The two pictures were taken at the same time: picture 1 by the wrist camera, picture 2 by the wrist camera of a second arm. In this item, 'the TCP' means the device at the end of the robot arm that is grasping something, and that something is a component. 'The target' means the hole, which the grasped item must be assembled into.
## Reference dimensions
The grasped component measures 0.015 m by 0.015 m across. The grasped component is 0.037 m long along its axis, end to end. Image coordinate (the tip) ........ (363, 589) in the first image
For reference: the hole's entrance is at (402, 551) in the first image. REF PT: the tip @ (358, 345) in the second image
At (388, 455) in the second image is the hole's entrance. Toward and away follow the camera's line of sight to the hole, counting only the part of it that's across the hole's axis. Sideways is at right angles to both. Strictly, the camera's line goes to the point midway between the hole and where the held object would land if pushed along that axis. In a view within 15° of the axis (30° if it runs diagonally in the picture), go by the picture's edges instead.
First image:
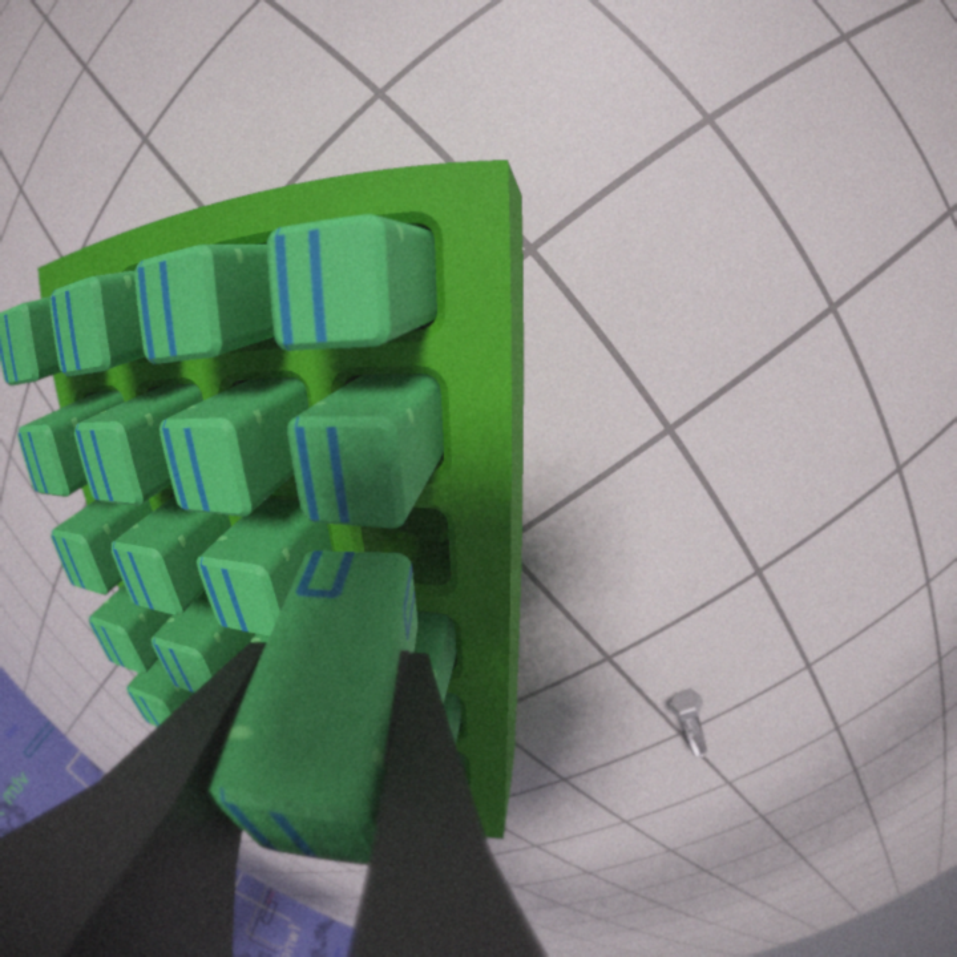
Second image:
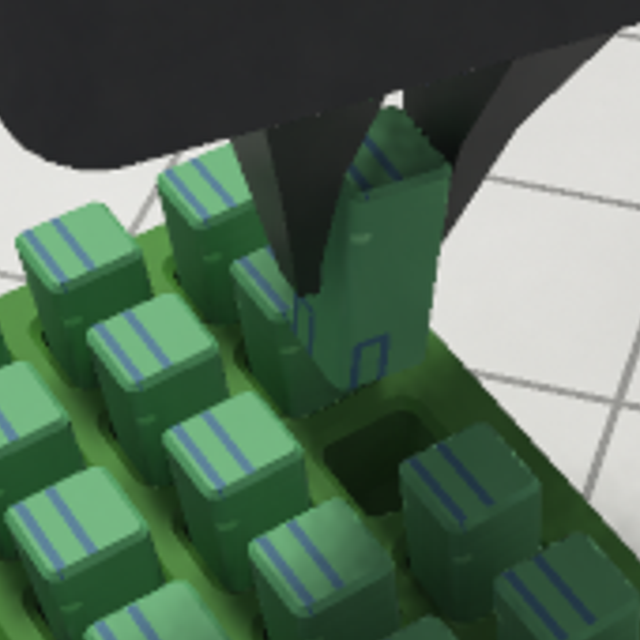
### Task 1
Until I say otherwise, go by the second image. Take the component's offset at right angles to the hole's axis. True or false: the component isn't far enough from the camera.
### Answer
False
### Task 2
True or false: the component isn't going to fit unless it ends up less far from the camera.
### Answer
True
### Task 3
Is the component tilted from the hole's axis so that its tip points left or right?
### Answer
Left
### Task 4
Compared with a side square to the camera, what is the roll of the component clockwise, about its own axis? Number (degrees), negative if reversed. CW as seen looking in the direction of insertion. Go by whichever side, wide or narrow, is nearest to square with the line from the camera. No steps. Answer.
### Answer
-33.8
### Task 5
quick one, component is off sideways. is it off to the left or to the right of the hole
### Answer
to the left
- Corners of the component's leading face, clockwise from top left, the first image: (311, 551), (404, 554), (412, 623), (328, 619)
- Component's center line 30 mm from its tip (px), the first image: (315, 778)
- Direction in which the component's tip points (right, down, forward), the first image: [0.00, -0.47, 0.88]
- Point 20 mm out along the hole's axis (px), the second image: (377, 366)
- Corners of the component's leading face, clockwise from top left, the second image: (295, 329), (374, 302), (420, 362), (340, 391)
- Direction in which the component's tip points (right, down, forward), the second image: [-0.19, 0.59, 0.78]
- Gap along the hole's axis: 19 mm
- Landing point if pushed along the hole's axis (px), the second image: (369, 432)
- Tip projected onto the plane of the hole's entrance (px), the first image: (400, 524)
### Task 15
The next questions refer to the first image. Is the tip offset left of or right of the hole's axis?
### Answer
Left
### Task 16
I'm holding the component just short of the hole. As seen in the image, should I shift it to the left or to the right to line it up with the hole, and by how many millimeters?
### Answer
To the right, 3 mm
